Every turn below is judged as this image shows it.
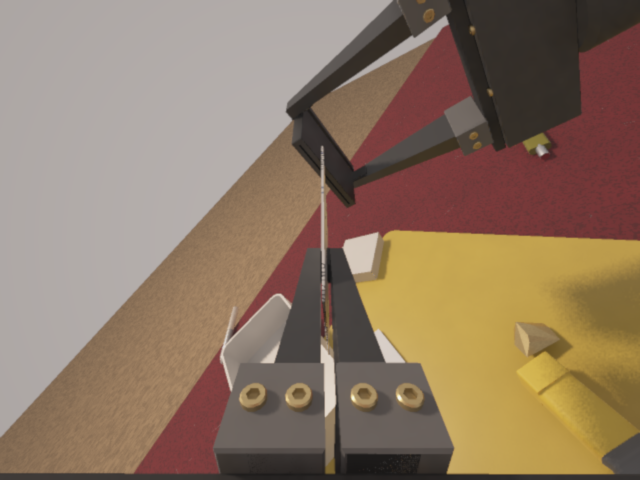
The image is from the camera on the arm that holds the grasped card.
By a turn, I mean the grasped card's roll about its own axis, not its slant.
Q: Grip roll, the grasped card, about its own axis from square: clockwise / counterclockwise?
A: Counterclockwise
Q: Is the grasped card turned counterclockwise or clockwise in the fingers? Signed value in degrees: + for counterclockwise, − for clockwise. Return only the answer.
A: 3
